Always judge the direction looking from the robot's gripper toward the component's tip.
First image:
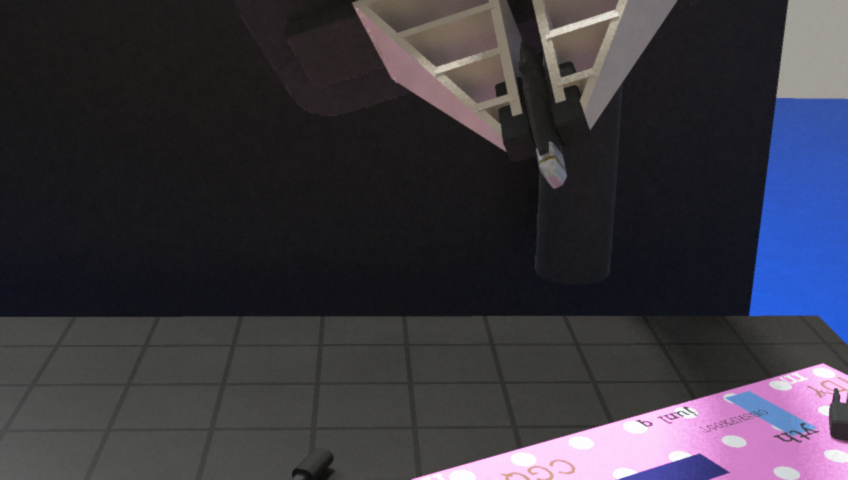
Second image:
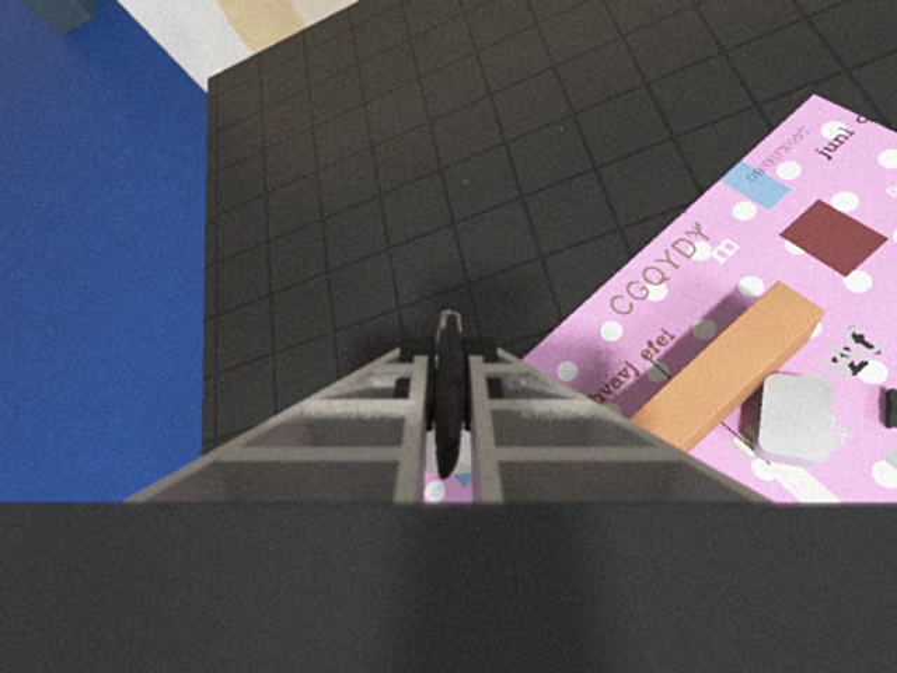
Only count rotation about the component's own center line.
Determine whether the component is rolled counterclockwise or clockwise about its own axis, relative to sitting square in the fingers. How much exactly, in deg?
12° clockwise
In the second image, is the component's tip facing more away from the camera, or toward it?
Away
